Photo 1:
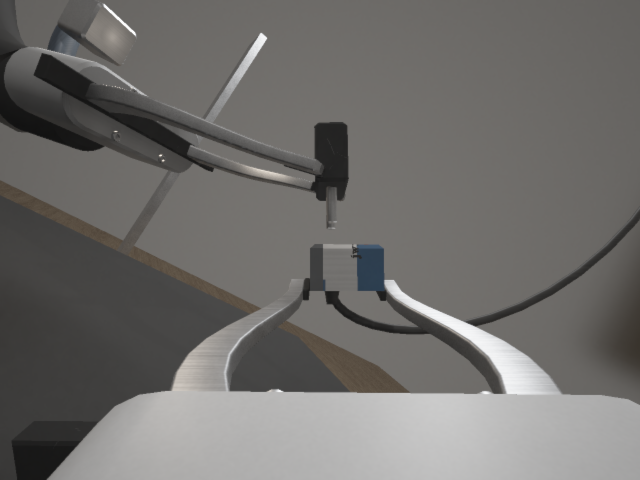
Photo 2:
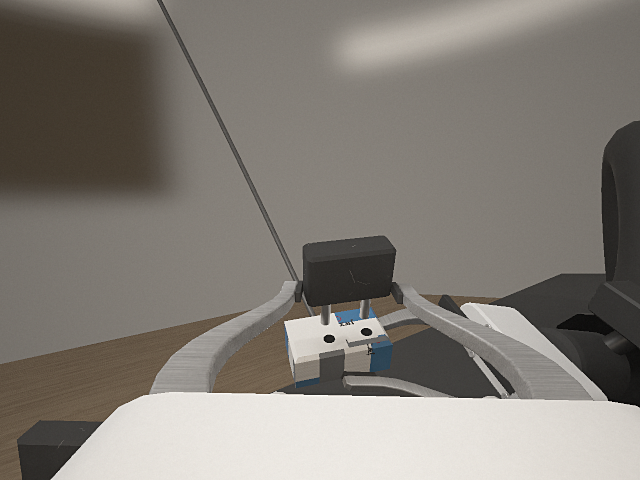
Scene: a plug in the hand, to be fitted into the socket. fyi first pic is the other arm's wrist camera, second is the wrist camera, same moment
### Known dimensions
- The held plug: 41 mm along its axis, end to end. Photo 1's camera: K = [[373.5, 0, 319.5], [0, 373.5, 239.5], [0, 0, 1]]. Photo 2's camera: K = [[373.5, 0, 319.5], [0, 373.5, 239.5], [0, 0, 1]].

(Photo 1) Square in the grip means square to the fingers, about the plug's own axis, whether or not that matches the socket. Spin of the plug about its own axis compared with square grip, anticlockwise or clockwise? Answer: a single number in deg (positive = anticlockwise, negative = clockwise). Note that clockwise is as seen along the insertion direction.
14.0
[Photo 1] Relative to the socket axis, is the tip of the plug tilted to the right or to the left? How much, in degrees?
Right, 0.9°
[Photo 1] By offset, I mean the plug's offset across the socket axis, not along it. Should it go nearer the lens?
Yes
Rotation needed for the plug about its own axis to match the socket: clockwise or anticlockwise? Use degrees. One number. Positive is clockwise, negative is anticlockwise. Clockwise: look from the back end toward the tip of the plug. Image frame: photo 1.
-1.5
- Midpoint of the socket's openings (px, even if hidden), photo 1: (331, 248)
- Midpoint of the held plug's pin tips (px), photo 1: (331, 226)
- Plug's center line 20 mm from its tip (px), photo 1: (330, 182)
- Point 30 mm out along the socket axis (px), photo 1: (331, 182)
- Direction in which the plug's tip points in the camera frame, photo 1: [0.01, 0.99, -0.11]
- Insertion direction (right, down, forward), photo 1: [0.00, 0.99, -0.12]
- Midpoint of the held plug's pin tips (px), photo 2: (344, 320)
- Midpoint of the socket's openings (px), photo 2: (348, 335)
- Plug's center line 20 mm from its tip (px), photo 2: (347, 286)
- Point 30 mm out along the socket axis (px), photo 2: (351, 285)
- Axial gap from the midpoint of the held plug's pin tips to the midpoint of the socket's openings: 10.2 mm
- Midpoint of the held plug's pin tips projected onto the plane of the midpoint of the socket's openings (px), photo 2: (344, 336)
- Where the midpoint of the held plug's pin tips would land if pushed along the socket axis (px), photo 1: (331, 249)
